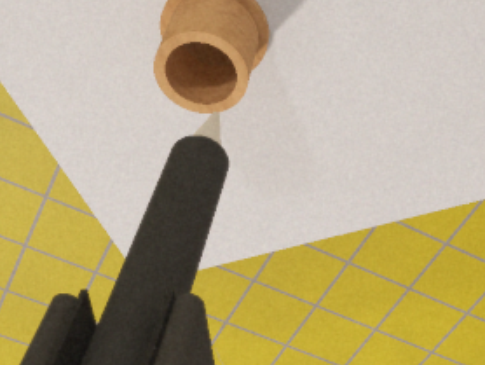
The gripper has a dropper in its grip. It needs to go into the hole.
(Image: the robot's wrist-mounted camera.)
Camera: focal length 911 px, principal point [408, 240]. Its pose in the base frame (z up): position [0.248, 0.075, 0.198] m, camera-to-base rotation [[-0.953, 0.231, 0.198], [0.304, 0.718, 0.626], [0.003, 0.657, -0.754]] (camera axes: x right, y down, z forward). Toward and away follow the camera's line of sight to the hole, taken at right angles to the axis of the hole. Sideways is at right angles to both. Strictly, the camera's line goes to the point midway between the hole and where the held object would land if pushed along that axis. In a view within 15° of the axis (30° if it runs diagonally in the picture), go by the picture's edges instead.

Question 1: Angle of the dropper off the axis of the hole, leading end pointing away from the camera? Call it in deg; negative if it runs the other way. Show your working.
If it were straight, the dropper would be seen about 35° from end-on
It's seen about 30° from end-on
Its back end leans 35 - 30 = 5° towards the camera, so its leading end points away from the camera
=> 5
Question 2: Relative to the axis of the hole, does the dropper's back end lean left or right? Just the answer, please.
left
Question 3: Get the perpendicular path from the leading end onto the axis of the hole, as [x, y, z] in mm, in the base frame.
[5.0, -1.4, 0.0]
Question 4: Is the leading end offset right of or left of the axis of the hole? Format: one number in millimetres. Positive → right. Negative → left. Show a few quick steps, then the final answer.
Leading end at [216, 115], hole at [201, 74]
Gap along the axis ≈ 14.8 mm
Pushed straight in, it lands at [227, 73]
Its miss has a component of 25.4 px right
Scale that way ≈ 5.34 px/mm
Offset = 25.4 / 5.34 = 4.8 mm
=> 4.8
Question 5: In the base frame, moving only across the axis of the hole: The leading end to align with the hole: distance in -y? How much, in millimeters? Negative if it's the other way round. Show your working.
Move right ≈ -4.8 mm, along [-0.77, 0.64, 0.00]
Move away from the camera ≈ 2.1 mm, along [0.64, 0.77, 0.00]
y: -4.8 × 0.64 + 2.1 × 0.77 = -1.5 mm
=> 1.5
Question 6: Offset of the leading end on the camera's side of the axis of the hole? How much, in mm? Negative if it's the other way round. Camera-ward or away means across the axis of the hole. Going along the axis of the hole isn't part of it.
2.1
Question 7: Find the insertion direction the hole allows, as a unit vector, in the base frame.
[0.00, 0.00, -1.00]
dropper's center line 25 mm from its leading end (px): [189, 189]
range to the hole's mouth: 18.4 cm
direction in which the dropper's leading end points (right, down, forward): [0.00, -0.58, 0.81]
